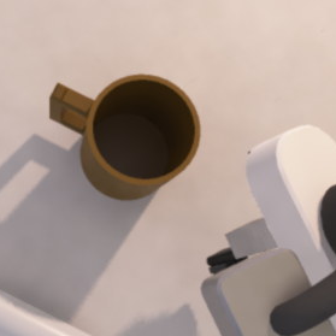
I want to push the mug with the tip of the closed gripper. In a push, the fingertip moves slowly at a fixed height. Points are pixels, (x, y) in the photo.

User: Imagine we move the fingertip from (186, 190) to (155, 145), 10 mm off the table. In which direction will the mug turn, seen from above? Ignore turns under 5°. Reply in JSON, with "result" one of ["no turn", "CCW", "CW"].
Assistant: {"result": "CCW"}
